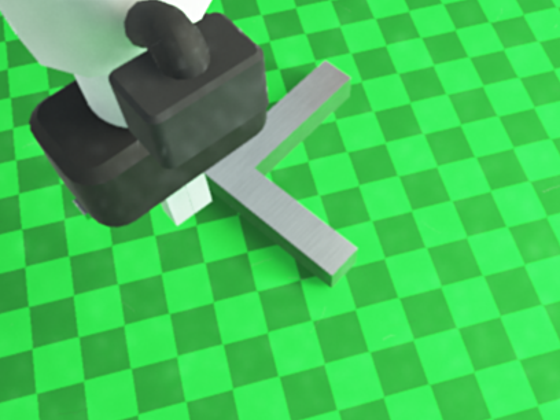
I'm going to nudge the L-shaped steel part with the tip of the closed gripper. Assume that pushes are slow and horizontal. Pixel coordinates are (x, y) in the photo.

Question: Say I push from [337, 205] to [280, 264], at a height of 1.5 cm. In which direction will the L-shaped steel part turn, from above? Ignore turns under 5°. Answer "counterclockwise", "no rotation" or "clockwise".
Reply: clockwise
